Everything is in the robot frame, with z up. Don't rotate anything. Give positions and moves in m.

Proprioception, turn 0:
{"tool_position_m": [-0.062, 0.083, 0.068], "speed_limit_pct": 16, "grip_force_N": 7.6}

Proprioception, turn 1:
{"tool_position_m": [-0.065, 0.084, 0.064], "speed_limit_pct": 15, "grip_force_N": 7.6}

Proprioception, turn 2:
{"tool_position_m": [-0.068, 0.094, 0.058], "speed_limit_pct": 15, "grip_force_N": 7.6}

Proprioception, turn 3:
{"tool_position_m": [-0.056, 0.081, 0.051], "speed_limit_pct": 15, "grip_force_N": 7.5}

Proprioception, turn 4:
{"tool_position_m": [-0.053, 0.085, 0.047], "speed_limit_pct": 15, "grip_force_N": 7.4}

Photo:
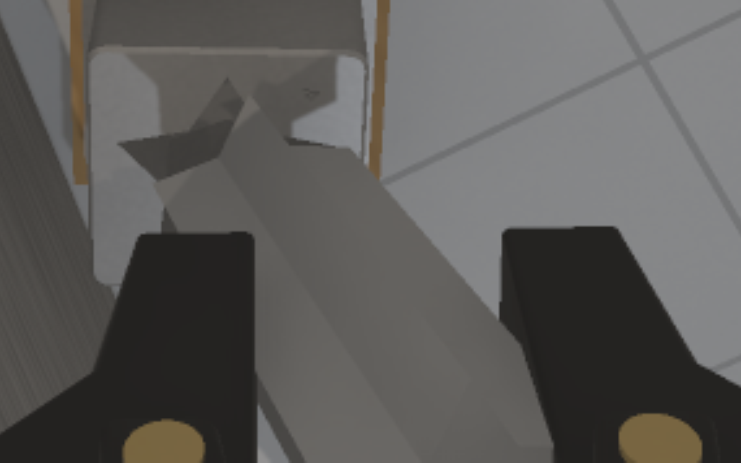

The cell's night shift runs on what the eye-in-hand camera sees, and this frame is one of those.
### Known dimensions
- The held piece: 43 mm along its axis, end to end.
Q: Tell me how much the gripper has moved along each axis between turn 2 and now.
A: [0.015, -0.009, -0.011]

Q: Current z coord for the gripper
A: 0.047 m

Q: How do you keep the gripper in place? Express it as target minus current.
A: [0.000, 0.000, 0.000]

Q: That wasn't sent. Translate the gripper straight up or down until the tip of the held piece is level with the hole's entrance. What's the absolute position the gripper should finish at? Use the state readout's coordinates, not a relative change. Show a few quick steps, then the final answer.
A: Now at [-0.053, 0.085, 0.047]
Move by [0.000, 0.000, -0.006]
x: -0.053 + 0.000 = -0.053
y: 0.085 + 0.000 = 0.085
z: 0.047 - 0.006 = 0.041
So: [-0.053, 0.085, 0.041]
